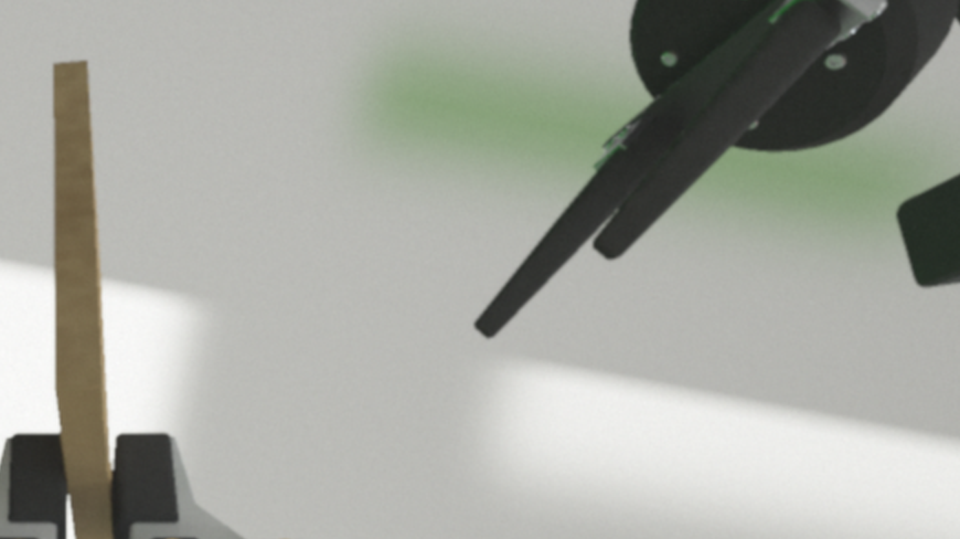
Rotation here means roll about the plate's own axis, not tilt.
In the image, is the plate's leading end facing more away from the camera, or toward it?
Away
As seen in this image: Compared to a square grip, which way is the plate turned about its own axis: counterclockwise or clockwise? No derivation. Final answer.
Counterclockwise
